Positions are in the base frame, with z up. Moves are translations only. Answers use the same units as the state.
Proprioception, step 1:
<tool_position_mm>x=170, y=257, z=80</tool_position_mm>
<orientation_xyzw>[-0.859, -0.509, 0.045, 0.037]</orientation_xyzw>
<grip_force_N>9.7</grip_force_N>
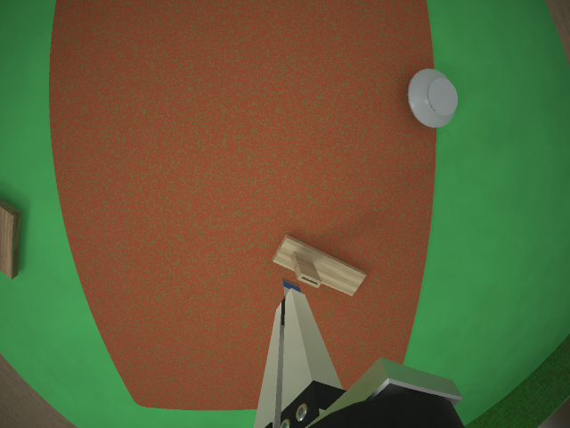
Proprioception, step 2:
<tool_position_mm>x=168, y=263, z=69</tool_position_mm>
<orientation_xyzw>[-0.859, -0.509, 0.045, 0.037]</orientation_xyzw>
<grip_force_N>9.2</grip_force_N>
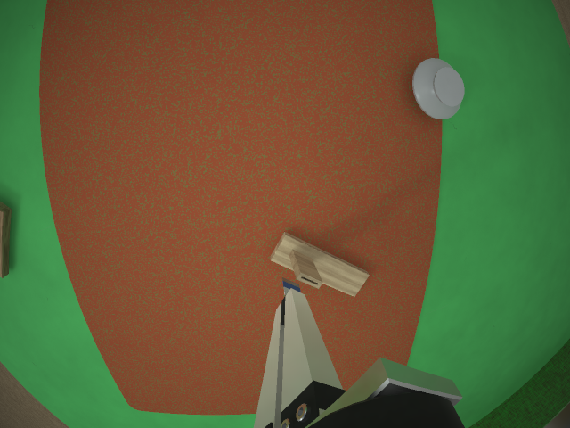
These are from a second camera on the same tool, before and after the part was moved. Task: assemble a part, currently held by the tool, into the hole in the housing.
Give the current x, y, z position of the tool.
x=168, y=263, z=69
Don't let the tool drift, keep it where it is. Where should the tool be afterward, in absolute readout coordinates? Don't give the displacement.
x=168, y=263, z=69
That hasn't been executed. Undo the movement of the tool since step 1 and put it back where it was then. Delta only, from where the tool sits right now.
x=2, y=-6, z=11
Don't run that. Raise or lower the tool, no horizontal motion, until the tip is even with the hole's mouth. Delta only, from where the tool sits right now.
x=0, y=0, z=-4
